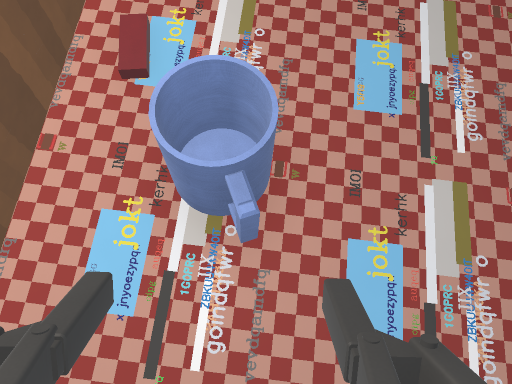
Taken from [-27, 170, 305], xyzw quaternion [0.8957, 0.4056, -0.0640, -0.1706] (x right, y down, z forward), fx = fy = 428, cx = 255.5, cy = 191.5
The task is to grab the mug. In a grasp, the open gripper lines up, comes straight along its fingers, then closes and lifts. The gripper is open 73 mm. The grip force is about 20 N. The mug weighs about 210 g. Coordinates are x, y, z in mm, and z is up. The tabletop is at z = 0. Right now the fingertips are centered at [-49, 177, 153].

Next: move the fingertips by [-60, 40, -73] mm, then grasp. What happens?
A finger catches its edge, and pushes it aside.

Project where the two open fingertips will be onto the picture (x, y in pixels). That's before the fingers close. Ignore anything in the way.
[147, 179] and [276, 183]
